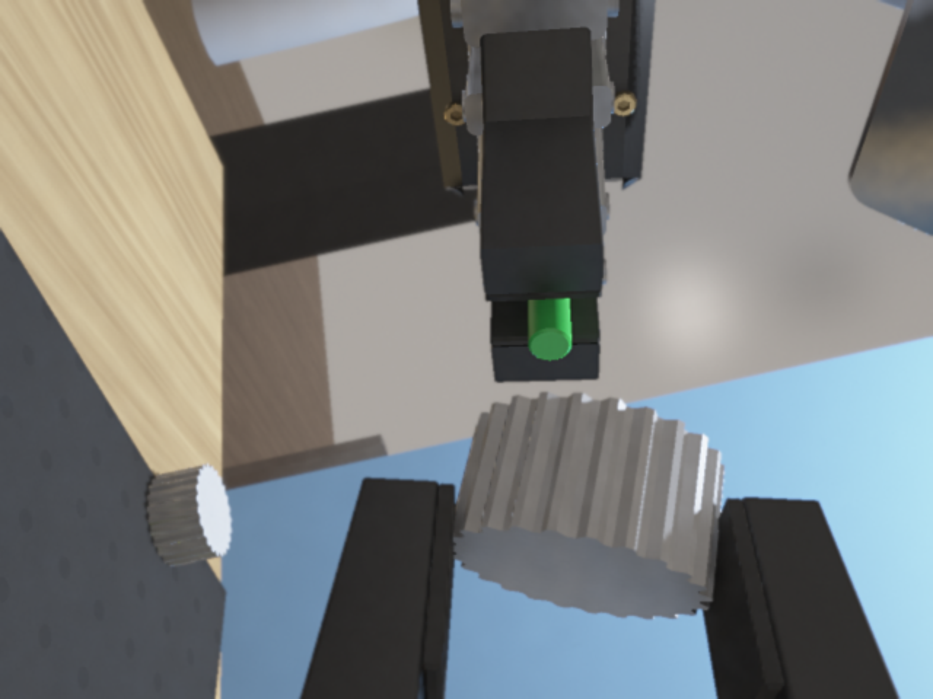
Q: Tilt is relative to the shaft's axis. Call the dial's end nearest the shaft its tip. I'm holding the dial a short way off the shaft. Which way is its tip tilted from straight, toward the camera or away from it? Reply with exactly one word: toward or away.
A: toward
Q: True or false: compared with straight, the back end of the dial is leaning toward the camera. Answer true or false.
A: false
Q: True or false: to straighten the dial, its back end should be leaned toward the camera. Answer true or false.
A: true
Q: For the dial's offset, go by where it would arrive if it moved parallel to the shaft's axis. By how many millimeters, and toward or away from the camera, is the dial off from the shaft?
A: 3.3 mm away from the camera.
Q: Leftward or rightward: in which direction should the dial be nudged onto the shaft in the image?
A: Leftward
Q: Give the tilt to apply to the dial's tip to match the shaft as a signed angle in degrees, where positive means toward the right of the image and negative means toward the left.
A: -13°
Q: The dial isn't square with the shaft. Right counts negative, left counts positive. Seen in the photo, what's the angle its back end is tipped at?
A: 13°
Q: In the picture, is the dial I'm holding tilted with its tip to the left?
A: No
